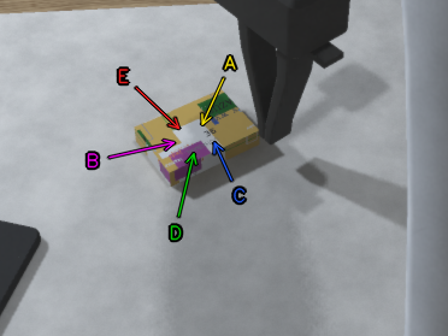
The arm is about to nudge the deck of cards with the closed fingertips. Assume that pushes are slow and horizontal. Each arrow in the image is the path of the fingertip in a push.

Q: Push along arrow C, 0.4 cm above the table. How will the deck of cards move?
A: It slides, and turns counterclockwise by about 10° (seen from above).
